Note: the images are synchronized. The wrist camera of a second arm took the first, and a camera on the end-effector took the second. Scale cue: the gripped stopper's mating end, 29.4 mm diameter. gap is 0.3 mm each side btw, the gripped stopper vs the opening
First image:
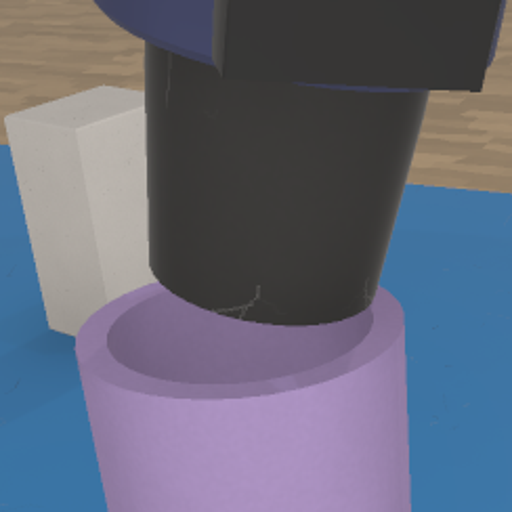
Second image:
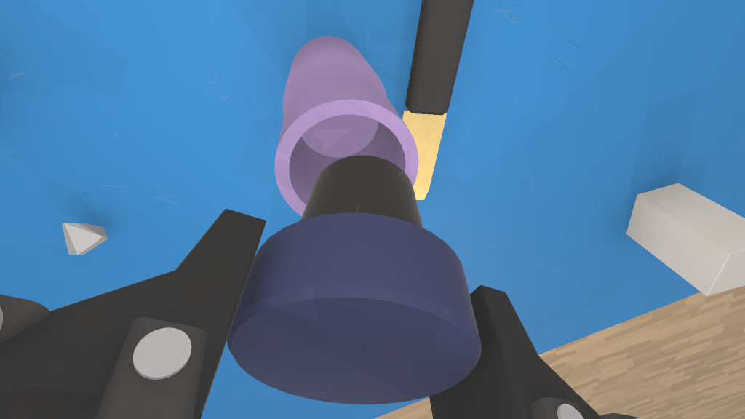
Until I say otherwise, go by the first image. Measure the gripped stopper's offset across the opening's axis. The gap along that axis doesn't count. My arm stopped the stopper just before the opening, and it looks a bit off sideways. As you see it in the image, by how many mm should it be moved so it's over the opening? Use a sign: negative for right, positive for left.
+3.3 mm
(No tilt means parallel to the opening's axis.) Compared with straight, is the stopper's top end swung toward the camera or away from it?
The top end is swung toward the camera.
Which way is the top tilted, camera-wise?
Toward the camera.
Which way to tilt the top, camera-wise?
Away from the camera.
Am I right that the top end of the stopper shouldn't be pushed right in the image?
Yes
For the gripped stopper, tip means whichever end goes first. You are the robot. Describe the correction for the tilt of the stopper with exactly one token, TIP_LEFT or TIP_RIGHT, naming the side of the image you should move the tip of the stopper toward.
TIP_RIGHT
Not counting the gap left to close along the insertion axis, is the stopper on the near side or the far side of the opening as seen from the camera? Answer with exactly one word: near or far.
far
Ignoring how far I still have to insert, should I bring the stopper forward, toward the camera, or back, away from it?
I should bring it forward.
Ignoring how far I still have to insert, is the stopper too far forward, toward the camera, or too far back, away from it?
It's too far back.
